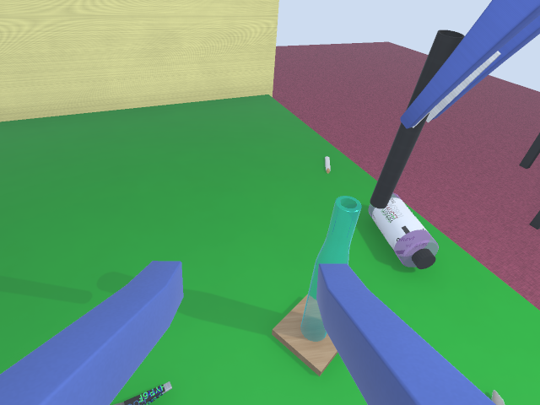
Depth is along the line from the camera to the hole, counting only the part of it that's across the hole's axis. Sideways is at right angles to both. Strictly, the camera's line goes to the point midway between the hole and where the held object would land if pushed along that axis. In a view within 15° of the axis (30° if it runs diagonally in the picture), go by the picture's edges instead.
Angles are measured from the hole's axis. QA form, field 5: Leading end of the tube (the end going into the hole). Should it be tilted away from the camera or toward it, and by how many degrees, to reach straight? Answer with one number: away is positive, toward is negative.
-5°

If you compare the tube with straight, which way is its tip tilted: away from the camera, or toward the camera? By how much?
Away from the camera, 5 degrees

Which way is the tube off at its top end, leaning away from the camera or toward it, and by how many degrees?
Toward the camera, 5°

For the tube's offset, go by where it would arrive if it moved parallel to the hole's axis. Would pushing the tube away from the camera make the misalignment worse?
No

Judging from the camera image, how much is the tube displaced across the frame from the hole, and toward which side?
18 mm toward the right

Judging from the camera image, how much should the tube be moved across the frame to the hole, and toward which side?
18 mm toward the left

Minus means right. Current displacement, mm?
-18 mm

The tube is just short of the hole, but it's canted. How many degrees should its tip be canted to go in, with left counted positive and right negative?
-3°
